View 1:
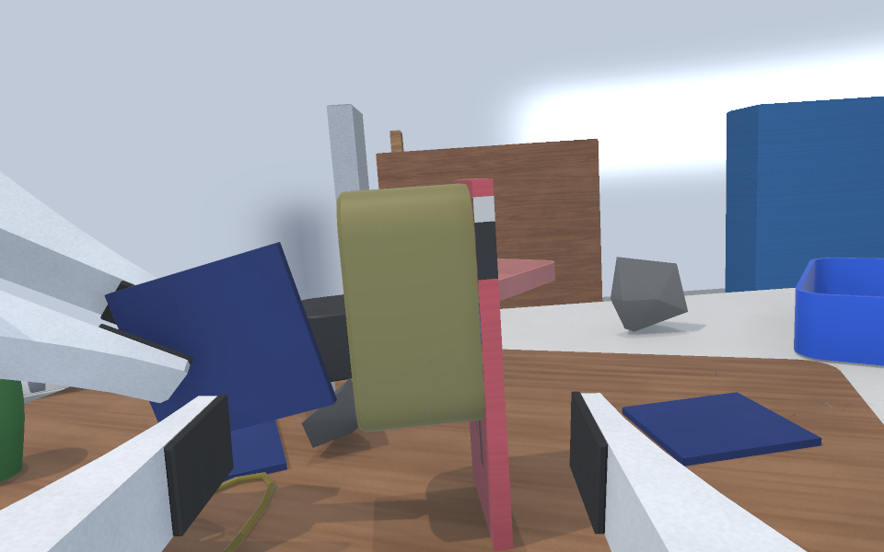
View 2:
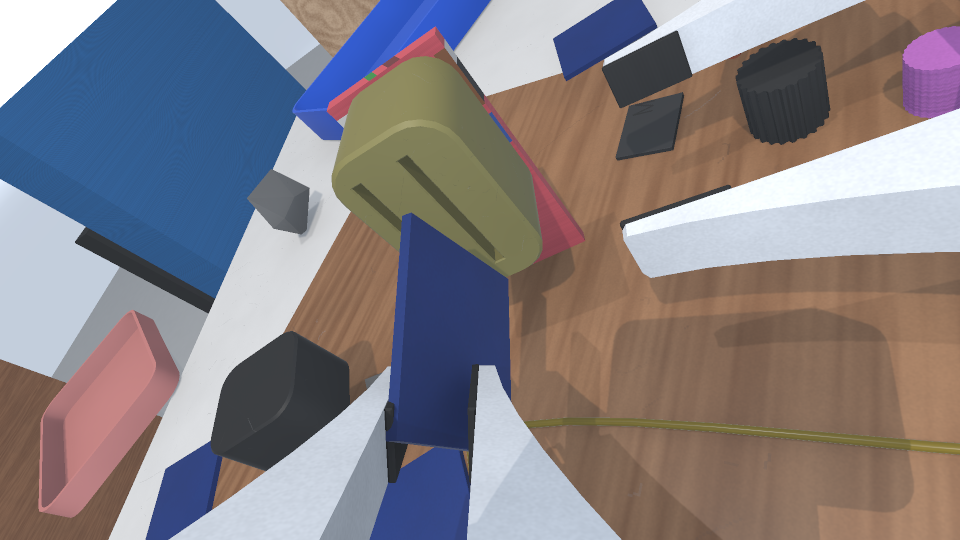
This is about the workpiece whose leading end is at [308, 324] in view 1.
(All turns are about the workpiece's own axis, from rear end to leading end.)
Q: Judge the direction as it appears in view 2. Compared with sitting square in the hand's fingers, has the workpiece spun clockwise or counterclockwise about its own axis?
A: Counterclockwise
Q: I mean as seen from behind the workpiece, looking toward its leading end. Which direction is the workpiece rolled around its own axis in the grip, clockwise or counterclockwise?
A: Counterclockwise
